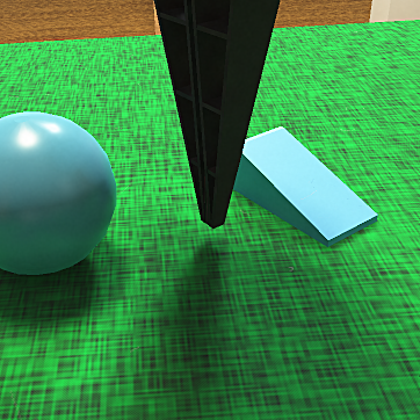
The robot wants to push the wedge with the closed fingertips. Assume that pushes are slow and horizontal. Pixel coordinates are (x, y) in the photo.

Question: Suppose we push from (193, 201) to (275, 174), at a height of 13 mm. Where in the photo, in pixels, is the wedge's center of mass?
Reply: (289, 181)

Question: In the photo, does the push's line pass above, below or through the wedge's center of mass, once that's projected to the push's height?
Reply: Through it

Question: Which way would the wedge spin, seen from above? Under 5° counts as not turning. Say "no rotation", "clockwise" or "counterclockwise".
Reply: no rotation
